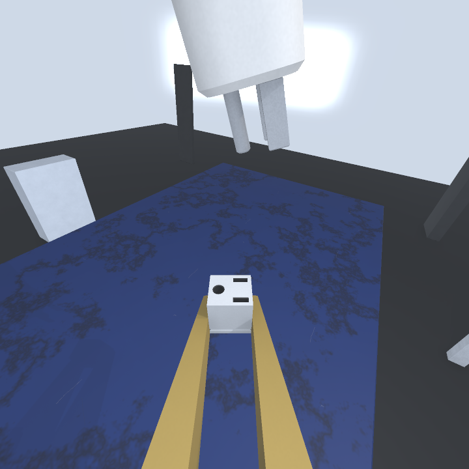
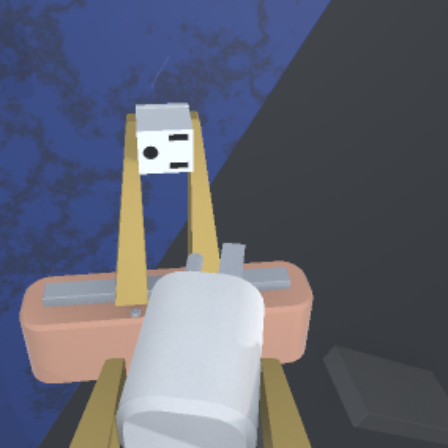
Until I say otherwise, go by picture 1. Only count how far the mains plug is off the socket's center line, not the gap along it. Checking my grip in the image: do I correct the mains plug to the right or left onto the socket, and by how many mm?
Left, 10.8 mm

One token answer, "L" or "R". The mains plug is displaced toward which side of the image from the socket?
R

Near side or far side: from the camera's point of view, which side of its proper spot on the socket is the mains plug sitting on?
Far side

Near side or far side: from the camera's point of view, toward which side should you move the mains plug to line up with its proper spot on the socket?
Near side

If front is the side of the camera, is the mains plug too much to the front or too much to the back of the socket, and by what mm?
Too much to the back, 3.3 mm.

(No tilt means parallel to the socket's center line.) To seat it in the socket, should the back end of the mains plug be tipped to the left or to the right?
right
